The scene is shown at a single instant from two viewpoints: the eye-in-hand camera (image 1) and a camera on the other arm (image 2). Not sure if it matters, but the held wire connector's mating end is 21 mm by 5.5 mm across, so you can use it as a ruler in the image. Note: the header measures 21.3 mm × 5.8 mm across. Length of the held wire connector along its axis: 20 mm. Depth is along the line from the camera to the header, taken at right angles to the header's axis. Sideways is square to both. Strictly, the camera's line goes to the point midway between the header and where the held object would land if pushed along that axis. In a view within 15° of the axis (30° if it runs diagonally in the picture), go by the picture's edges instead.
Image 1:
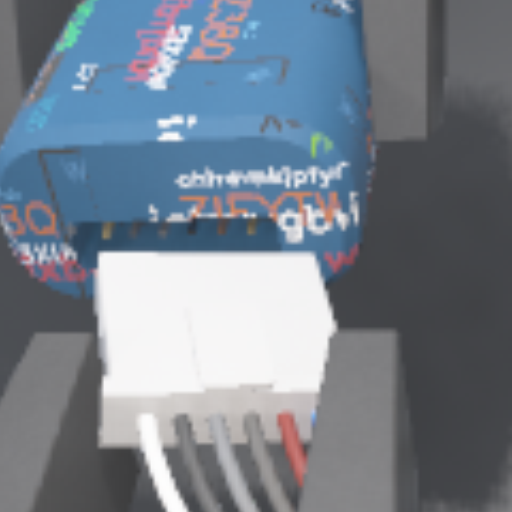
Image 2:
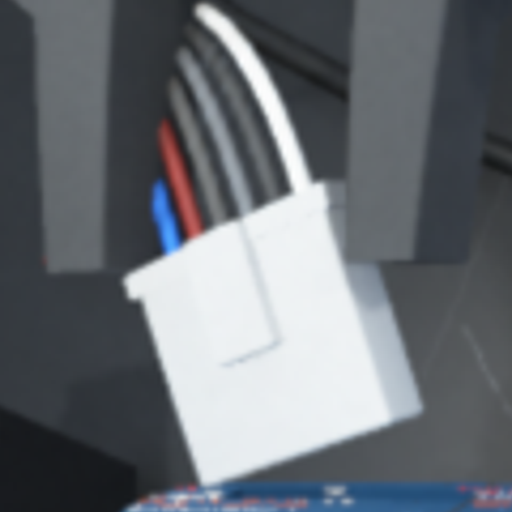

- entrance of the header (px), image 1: (173, 242)
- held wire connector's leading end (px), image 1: (205, 274)
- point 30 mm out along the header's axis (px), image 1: (101, 478)
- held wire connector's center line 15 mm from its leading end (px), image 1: (225, 380)
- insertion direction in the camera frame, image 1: [-0.01, -0.71, 0.71]
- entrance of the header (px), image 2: (347, 493)
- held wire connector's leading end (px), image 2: (309, 451)
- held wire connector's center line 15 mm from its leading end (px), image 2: (255, 281)
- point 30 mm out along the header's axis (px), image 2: (345, 126)
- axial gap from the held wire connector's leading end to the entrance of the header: 3.4 mm
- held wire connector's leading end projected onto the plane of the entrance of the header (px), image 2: (310, 491)
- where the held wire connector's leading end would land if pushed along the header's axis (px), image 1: (211, 251)

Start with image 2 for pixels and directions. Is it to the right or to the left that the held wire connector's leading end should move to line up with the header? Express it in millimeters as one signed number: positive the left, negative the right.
-3.0

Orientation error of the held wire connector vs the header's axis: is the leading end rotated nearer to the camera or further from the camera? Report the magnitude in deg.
nearer, 6°

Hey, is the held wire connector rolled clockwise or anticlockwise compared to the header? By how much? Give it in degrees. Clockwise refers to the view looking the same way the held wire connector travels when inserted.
clockwise, 17°

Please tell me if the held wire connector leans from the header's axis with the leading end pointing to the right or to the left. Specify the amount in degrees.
right, 17°

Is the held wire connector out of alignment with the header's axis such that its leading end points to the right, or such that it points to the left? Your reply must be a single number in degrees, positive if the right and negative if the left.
17

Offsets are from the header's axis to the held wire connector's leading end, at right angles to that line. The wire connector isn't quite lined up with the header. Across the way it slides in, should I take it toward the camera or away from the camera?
toward

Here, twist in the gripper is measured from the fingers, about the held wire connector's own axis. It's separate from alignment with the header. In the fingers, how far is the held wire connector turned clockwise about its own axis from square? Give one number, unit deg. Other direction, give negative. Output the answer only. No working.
17
